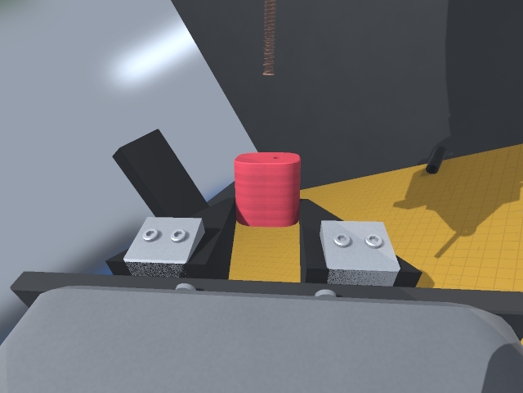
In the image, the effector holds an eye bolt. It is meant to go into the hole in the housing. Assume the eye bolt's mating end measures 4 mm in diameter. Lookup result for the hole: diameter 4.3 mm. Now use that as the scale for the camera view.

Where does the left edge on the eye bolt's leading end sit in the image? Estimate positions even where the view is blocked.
(262, 74)
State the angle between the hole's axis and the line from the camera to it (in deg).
80
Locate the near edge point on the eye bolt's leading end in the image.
(268, 75)
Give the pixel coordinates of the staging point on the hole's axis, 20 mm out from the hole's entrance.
(278, 102)
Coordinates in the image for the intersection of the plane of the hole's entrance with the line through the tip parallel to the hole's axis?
(269, 159)
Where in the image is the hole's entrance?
(278, 157)
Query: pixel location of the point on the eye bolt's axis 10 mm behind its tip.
(269, 41)
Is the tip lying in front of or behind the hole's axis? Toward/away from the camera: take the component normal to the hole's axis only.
in front
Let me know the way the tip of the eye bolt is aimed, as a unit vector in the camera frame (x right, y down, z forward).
[-0.01, 0.91, 0.42]
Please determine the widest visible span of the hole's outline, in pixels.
11
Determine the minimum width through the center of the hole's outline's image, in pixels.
2
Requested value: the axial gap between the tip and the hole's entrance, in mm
29
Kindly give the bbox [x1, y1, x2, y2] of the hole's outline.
[273, 156, 284, 158]
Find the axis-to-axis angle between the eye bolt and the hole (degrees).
8
